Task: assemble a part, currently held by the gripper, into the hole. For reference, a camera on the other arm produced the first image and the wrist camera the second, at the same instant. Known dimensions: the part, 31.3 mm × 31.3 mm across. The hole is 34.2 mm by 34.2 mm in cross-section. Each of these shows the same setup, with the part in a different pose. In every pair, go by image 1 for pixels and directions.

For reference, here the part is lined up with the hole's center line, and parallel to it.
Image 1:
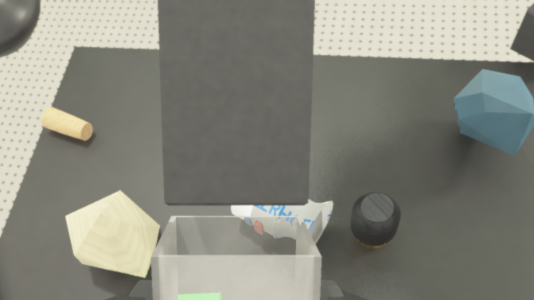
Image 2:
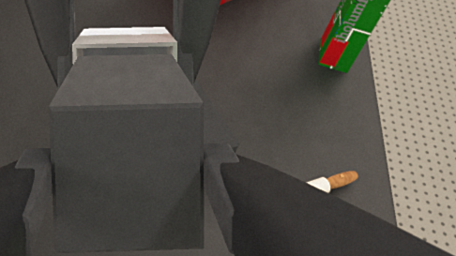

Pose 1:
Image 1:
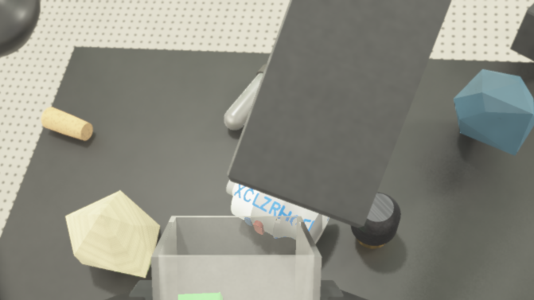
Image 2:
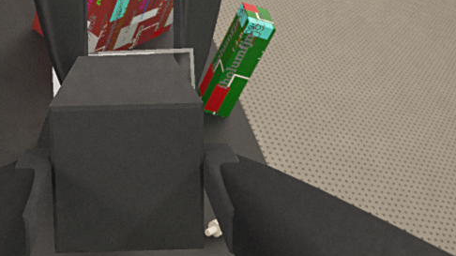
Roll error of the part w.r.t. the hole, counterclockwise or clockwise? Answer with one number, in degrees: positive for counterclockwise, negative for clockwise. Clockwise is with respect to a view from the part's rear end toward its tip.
0

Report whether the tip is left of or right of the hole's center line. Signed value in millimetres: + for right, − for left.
12

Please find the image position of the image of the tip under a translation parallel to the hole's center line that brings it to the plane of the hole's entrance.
(285, 235)

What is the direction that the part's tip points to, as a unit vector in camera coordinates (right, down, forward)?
[-0.34, 0.94, 0.09]

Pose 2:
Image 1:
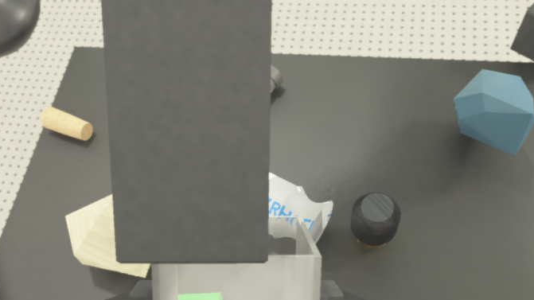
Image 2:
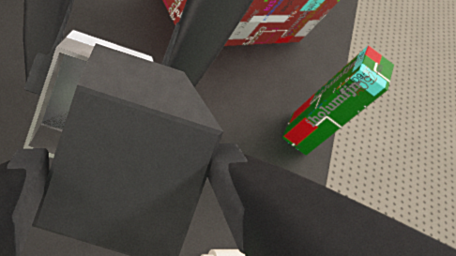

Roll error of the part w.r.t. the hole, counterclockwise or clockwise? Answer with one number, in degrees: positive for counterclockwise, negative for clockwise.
1

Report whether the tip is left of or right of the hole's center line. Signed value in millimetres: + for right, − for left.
-10

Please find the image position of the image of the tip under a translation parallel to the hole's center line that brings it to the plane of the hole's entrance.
(197, 243)

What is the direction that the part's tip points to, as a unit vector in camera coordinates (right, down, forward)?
[0.00, 0.97, 0.24]
